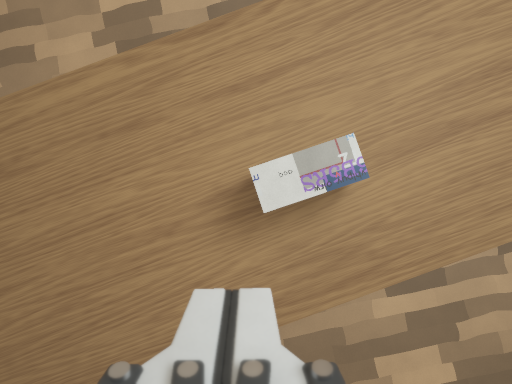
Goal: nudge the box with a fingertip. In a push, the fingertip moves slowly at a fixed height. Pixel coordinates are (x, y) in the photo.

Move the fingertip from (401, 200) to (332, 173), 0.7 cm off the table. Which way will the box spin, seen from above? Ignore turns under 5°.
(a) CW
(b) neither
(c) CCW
c
